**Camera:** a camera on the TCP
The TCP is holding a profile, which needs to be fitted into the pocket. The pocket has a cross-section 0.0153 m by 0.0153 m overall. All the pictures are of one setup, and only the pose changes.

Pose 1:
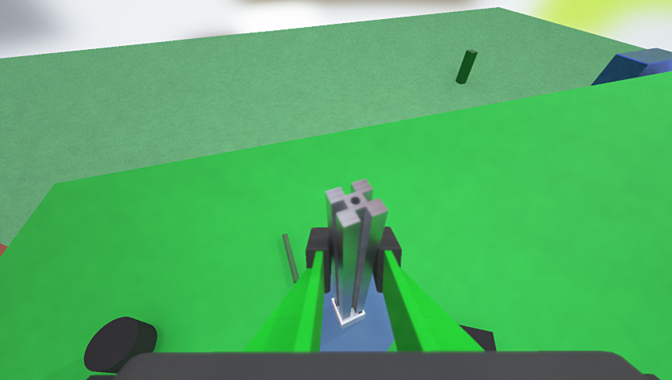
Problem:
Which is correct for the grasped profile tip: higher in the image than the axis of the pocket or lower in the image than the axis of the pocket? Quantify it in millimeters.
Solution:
0 mm
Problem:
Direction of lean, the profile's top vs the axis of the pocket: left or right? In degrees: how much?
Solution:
0°
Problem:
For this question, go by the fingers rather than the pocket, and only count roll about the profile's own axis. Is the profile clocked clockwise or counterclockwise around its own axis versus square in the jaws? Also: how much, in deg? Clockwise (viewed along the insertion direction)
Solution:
23° counterclockwise
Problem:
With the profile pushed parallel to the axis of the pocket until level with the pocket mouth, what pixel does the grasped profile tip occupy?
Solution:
(348, 306)
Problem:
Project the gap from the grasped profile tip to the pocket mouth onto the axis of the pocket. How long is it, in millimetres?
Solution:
Can't tell exactly when looking along the axis: probably 0 to 12 mm. A look from the side would settle it.

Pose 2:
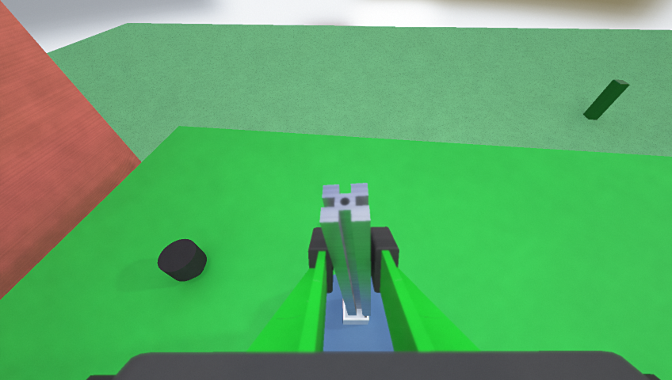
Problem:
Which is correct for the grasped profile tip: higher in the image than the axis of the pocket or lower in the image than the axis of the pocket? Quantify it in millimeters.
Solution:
1 mm lower
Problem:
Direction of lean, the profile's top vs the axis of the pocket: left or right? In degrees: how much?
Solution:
5° left
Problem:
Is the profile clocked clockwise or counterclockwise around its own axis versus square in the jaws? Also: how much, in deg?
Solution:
2° clockwise
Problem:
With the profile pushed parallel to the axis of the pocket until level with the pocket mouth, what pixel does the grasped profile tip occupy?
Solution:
(358, 308)
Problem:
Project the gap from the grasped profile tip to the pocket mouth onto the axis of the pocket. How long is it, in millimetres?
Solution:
Can't tell exactly when looking along the axis: probably 0 to 19 mm. A look from the side would settle it.

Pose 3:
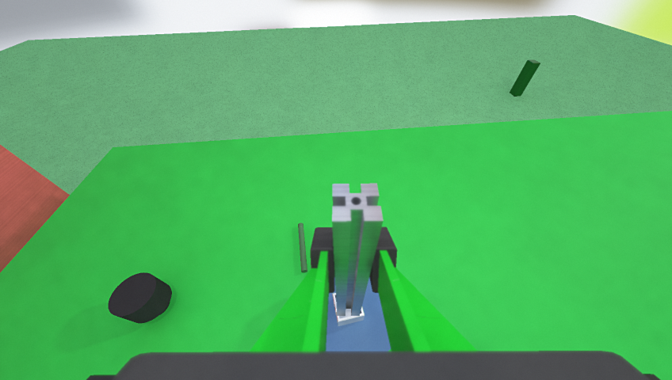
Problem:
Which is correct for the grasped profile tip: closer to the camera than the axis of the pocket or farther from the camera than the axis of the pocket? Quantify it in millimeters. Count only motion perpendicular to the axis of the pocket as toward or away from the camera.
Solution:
0 mm
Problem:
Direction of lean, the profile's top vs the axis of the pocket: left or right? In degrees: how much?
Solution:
0°
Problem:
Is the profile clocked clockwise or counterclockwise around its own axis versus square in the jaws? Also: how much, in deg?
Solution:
0°
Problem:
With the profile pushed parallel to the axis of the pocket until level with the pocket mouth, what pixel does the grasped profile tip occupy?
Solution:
(347, 303)
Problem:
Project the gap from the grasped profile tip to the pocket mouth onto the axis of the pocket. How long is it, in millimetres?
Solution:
1 mm

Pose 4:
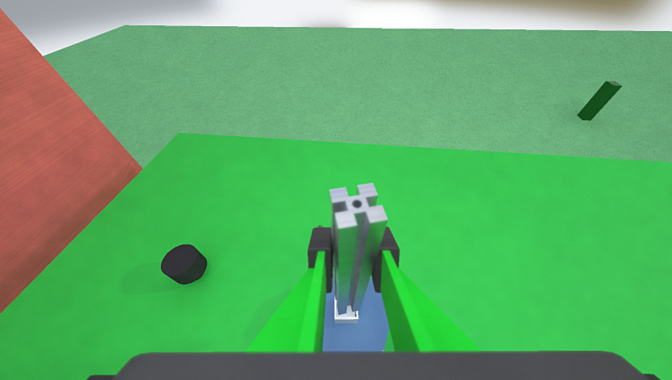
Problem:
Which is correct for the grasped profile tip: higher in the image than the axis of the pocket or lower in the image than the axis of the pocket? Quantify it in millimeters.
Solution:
3 mm lower
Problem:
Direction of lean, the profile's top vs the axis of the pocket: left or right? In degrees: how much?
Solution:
1° right
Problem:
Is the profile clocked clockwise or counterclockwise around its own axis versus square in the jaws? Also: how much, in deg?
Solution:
11° counterclockwise
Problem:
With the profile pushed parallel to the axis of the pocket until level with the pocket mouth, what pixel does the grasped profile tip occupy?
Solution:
(346, 310)
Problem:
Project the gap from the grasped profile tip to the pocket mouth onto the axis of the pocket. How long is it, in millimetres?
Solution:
Can't tell exactly when looking along the axis: probably 13 to 34 mm. A look from the side would settle it.

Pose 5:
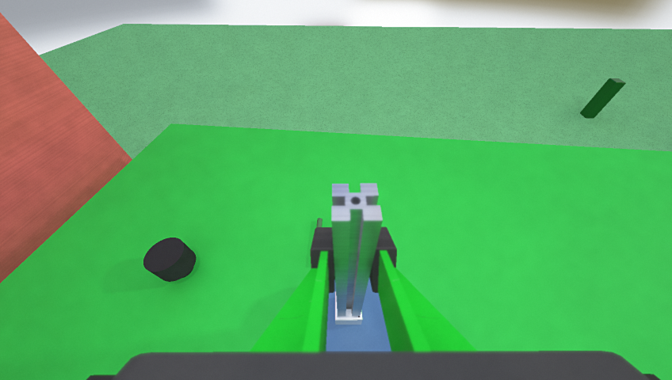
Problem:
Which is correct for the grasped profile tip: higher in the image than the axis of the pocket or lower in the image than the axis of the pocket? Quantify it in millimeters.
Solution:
0 mm
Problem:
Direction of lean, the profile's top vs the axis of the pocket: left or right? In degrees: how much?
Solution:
0°
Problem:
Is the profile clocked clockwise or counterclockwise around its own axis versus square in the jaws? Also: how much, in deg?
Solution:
0°
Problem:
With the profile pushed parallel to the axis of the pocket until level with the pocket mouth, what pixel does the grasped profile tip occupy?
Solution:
(348, 305)
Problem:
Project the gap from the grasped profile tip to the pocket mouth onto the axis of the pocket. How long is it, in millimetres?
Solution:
Can't tell exactly when looking along the axis: probably 0 to 10 mm. A look from the side would settle it.

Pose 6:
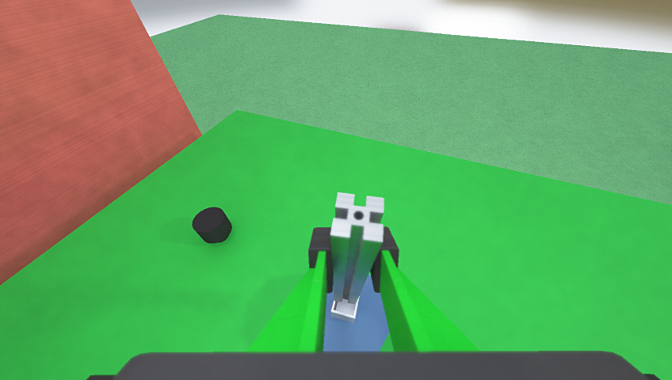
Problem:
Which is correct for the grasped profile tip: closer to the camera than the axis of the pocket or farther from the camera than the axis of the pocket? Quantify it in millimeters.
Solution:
3 mm farther
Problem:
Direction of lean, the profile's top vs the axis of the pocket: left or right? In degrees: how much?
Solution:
1° right
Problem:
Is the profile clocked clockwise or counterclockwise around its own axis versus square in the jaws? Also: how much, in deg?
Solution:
8° clockwise
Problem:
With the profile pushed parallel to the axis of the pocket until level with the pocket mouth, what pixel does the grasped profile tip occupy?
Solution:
(345, 298)
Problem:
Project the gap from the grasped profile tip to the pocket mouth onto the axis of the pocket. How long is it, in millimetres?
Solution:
16 mm

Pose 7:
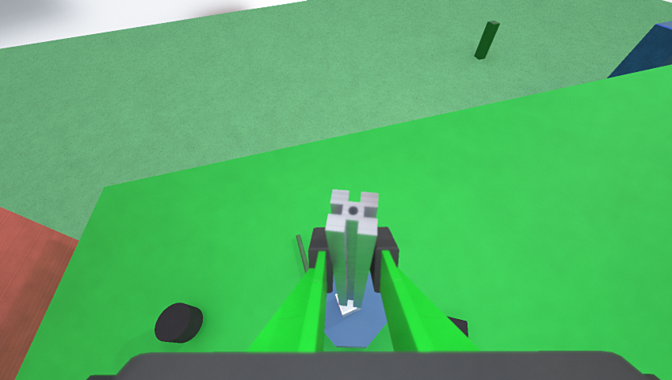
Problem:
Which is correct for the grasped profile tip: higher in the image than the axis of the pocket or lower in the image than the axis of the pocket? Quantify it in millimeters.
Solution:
7 mm lower
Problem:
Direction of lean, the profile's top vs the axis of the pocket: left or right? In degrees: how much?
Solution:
1° right
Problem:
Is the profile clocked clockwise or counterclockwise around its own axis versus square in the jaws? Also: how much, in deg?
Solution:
8° clockwise
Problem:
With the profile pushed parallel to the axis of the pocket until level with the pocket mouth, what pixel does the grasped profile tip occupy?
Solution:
(351, 308)
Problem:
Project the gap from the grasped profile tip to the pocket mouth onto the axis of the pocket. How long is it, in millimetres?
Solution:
Can't tell exactly when looking along the axis: probably 37 to 61 mm. A look from the side would settle it.

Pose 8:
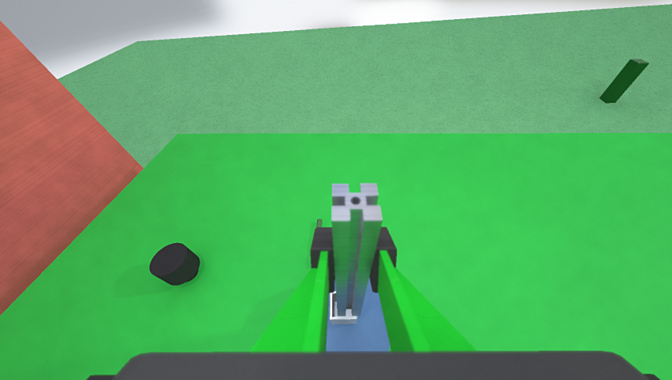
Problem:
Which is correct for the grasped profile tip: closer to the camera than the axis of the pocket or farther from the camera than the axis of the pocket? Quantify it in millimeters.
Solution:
1 mm closer
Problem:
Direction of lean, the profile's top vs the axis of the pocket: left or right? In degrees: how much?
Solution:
4° right
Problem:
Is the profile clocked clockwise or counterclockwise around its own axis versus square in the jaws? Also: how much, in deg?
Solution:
0°
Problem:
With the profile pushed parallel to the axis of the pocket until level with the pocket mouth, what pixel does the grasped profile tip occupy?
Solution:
(348, 304)
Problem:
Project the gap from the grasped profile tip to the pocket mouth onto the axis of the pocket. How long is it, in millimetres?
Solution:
2 mm
